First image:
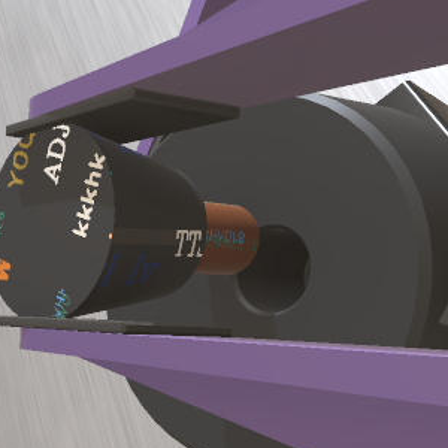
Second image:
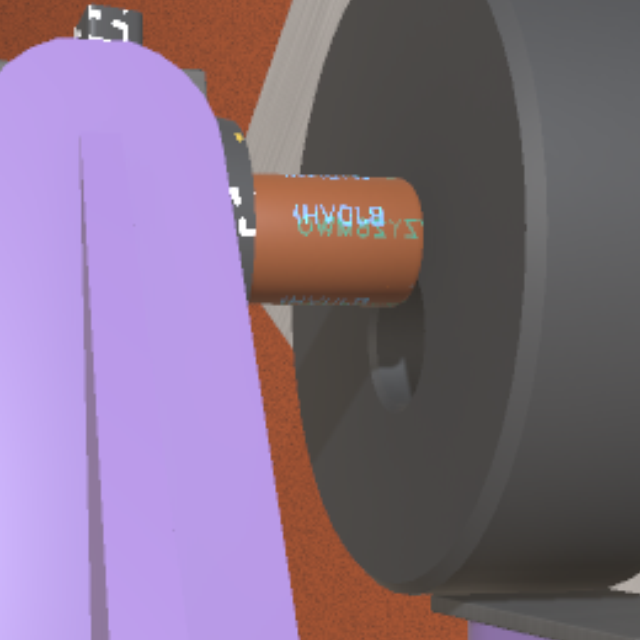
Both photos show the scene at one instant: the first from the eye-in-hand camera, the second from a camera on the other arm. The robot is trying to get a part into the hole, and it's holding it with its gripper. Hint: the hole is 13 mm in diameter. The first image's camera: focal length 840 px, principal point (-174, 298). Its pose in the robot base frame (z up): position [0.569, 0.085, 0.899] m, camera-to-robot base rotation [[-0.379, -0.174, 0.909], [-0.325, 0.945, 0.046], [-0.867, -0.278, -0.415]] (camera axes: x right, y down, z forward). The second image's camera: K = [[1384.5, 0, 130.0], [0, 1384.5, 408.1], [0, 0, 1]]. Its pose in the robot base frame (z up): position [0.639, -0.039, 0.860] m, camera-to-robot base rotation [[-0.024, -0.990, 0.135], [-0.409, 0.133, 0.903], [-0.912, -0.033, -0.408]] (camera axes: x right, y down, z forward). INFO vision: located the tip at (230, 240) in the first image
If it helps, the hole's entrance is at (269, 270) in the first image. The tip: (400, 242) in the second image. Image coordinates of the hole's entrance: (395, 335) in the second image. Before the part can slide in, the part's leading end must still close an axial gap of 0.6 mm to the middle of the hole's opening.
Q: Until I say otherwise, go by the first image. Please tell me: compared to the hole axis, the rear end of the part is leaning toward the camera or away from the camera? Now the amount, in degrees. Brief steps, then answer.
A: Tip at (230, 240)
30 mm back along its center line: (81, 226)
If it were straight, that would be at (81, 226)
The difference has a component of 0.0 px away from the camera
At about 4.49 px/mm, that's 0.0 / 4.49 = 0.0 mm
Its rear end leans asin(0.0 / 30) = 0° that way
Answer: 0°

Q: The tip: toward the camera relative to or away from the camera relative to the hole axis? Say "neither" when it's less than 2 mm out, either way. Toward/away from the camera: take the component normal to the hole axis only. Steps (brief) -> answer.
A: The first image: tip at (230, 240), hole at (269, 270)
The second image: tip at (400, 242), hole at (395, 335)
Let g be the gap along the axis, d the offset away from the first image's camera, and s the offset downward in the first image
s ≈ -4.2 mm
In the first image it looks 6.0 mm out along the axis: 0.63 g + 0.77 d + 0.02 s = 6.0
In the second image it looks -0.3 mm out along the axis: 0.93 g + 0.09 d + 0.35 s = -0.3
Solving: g = 0.5 mm, d = 7.5 mm
Answer: away

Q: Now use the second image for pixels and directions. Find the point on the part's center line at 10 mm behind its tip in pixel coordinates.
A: (291, 240)

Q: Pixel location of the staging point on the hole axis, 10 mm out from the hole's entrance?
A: (289, 334)

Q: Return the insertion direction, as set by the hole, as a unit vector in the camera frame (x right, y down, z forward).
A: [0.98, 0.00, 0.18]

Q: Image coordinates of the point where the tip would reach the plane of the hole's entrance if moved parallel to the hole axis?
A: (406, 242)

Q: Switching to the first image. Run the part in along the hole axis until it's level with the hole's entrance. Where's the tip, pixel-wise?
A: (233, 240)

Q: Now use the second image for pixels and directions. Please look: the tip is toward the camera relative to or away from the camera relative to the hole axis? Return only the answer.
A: toward
